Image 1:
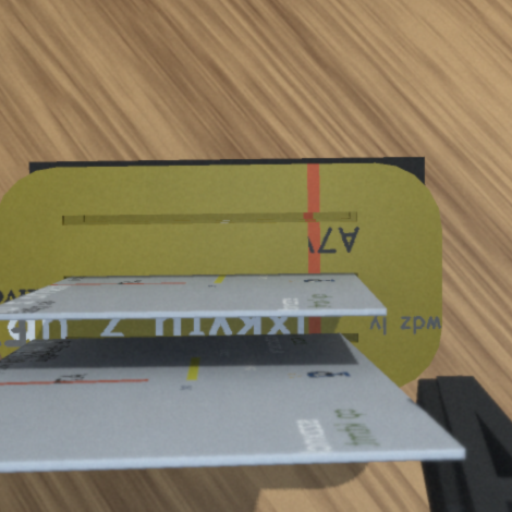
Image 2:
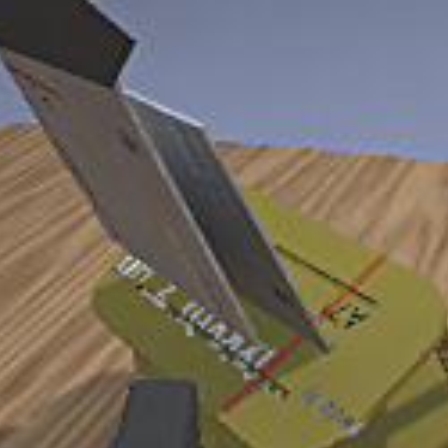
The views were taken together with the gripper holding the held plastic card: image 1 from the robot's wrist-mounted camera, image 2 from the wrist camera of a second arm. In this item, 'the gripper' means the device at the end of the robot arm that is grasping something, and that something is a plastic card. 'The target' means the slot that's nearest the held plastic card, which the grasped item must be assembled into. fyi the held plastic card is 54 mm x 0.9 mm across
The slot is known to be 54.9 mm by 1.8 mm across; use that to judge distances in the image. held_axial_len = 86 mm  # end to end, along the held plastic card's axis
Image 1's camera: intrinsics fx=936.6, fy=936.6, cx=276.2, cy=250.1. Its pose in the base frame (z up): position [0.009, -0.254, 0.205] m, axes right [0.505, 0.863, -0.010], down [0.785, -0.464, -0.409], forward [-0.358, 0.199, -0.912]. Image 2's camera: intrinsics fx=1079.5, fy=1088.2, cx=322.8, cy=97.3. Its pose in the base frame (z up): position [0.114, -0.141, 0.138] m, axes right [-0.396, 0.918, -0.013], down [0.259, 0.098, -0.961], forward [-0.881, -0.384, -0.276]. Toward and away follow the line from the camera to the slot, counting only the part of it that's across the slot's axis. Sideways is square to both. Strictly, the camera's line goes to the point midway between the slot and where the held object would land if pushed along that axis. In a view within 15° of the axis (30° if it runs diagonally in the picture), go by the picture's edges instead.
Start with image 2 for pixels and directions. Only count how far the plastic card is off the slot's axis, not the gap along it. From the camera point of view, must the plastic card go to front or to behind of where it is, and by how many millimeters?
To front, 3.7 mm
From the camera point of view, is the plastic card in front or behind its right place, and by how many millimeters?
Behind, 3.7 mm
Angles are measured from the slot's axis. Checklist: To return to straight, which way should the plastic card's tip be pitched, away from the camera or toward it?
The tip should be pitched 3° toward the camera.
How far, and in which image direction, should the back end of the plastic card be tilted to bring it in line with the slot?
2° to the left
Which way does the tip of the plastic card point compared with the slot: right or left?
Left
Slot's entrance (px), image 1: [211, 339]
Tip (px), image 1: [188, 338]
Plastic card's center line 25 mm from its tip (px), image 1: [182, 359]
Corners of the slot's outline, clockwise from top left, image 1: [68, 336], [355, 333], [355, 342], [68, 346]
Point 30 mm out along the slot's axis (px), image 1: [197, 369]
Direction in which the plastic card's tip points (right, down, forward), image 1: [-0.06, -0.03, 1.00]
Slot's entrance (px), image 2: [204, 335]
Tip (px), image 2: [179, 287]
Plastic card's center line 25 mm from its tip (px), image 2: [123, 191]
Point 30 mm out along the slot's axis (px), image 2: [130, 222]
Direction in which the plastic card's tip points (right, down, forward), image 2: [0.32, 0.77, 0.55]
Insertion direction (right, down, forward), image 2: [0.38, 0.77, 0.51]
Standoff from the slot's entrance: 9.7 mm
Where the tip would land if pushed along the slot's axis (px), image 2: [201, 322]
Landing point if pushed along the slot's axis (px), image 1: [193, 330]
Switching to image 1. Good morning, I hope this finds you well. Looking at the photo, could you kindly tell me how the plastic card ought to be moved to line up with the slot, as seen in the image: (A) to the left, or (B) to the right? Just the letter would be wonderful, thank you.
B
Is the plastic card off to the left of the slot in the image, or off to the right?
It's off to the left.
